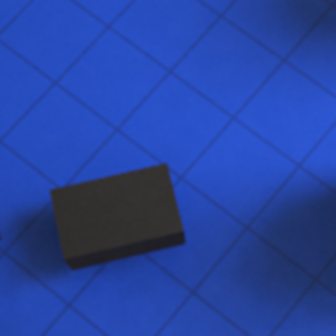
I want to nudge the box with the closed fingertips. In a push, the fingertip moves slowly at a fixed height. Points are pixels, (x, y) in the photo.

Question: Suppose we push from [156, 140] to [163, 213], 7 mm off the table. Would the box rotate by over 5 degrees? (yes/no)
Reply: yes
